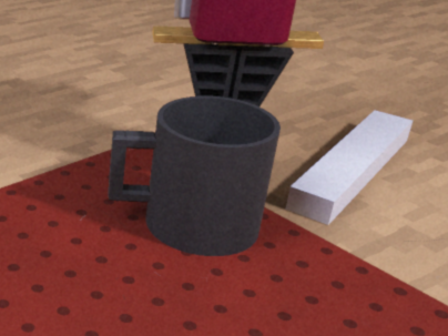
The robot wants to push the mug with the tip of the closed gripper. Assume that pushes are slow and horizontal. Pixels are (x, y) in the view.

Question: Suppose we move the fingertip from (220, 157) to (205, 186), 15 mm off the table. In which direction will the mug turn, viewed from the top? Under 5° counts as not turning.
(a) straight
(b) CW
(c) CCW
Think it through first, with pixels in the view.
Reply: In the view, it goes mostly down.
The center of mass is at (199, 181). Projected to the push's height, it's at (195, 205).
The push's line passes through the center of mass.
Pushing down, through the center of mass, slides it with almost no turn.
Answer: a
